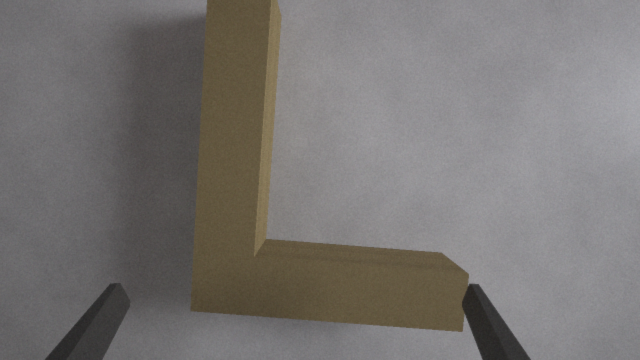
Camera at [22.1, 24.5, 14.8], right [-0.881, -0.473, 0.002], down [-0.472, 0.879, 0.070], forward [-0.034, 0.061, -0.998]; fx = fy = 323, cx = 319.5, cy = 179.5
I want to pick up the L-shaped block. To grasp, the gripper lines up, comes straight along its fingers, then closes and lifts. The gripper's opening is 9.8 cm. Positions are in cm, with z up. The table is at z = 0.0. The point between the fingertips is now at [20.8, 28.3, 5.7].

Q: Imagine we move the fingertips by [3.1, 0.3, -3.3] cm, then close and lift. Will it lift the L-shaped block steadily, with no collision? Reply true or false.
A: true

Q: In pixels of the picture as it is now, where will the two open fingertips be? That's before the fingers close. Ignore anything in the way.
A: [100, 226] and [352, 227]

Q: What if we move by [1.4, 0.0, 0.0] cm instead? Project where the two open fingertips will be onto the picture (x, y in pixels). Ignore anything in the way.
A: [82, 270] and [423, 271]

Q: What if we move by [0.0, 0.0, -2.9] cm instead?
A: [171, 260] and [431, 261]

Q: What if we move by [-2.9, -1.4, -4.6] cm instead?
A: [264, 251] and [492, 251]

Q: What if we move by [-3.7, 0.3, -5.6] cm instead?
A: [265, 284] and [475, 284]

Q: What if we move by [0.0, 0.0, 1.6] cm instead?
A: [84, 321] and [496, 322]

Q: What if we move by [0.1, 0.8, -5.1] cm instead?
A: [184, 259] and [404, 259]
